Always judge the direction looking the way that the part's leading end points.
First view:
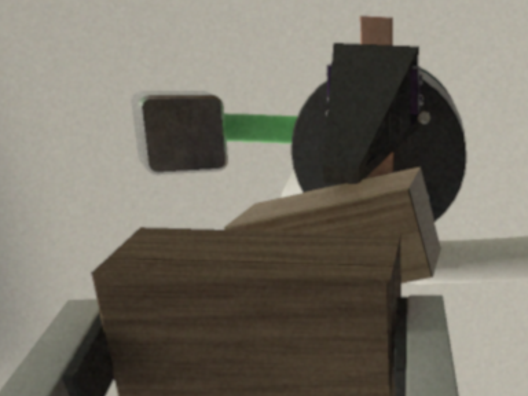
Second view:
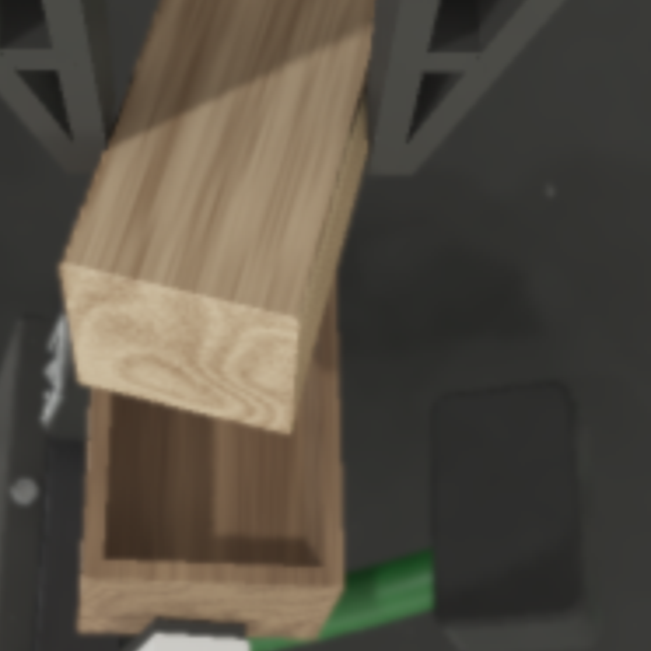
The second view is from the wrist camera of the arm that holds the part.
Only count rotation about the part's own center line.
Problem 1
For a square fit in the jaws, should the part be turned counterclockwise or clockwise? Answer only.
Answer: counterclockwise
